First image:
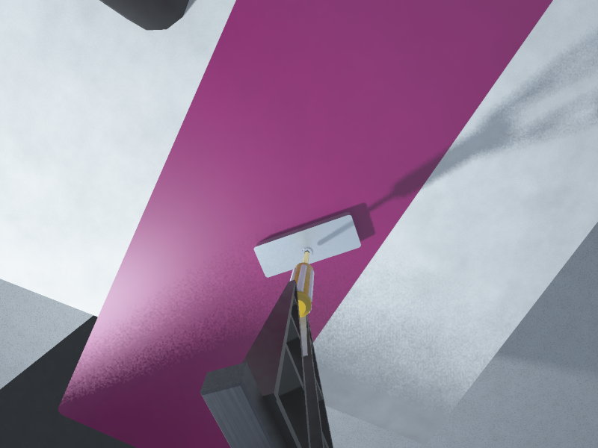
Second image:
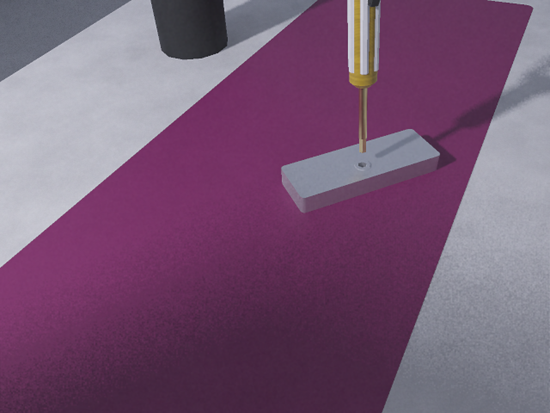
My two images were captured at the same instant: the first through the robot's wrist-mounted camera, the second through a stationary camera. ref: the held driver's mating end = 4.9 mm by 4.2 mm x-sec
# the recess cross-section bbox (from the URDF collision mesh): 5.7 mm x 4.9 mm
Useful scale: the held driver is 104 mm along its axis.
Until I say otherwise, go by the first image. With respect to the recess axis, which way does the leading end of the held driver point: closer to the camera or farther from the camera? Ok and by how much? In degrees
farther, 4 degrees
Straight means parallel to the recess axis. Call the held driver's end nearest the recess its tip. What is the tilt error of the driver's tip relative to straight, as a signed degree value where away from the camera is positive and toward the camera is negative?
+4°
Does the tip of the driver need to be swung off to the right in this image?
No.
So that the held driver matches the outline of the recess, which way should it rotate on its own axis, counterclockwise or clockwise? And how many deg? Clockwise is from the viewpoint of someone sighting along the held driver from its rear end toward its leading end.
Hard to tell from this view: somewhere between 39 degrees clockwise and 8 degrees counterclockwise. A closer look or another angle would help.
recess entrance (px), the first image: (307, 252)
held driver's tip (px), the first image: (306, 253)
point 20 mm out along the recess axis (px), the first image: (306, 261)
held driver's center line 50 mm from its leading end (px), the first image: (303, 273)
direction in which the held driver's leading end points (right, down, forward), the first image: [0.08, -0.19, 0.98]
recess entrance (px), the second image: (362, 164)
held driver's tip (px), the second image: (362, 151)
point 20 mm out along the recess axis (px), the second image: (364, 138)
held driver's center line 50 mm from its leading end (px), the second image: (363, 75)
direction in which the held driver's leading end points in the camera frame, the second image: [0.10, 0.78, 0.62]
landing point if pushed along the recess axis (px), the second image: (361, 162)
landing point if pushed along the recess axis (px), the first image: (306, 250)
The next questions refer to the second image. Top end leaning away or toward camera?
away
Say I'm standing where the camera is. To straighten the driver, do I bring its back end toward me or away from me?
Toward
